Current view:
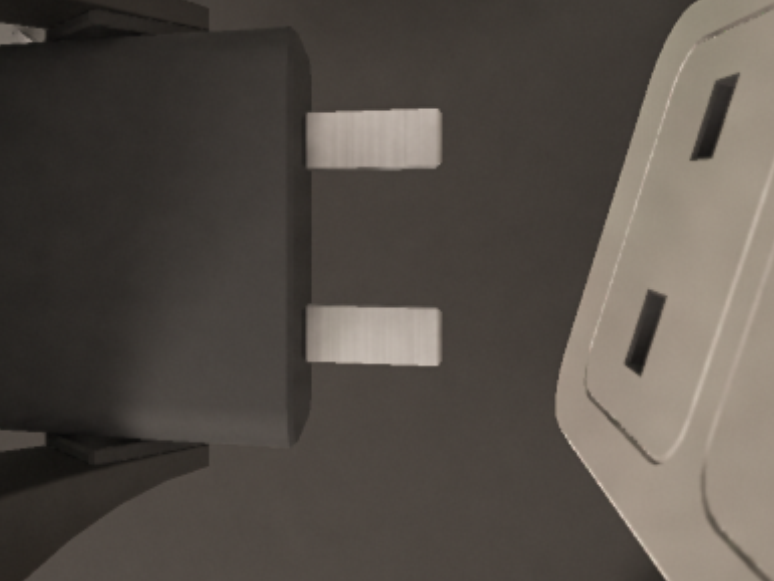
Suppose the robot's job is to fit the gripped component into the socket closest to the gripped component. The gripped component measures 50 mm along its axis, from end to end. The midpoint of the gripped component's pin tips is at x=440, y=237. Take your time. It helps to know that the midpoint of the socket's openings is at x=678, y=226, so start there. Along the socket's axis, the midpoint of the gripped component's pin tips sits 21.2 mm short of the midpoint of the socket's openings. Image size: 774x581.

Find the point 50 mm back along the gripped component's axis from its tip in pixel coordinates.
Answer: x=28, y=237
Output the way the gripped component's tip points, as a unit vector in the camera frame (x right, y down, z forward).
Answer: [0.97, 0.00, -0.24]
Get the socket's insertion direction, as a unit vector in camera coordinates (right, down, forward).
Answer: [0.94, 0.26, -0.22]
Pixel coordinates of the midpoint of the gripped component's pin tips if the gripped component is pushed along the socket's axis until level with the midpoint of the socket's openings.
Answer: x=642, y=289
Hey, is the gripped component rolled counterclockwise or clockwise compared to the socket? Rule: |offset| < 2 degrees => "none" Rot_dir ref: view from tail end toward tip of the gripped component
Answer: Counterclockwise
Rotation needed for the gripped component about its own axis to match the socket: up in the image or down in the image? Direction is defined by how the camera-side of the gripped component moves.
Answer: Down
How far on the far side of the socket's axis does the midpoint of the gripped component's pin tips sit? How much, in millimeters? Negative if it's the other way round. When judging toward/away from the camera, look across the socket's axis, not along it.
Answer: 4.9
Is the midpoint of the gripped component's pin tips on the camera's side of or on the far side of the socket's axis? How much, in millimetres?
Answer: Far side, 4.9 mm
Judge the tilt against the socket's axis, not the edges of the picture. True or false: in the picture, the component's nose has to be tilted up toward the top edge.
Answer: False
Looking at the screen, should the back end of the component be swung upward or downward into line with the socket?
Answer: upward
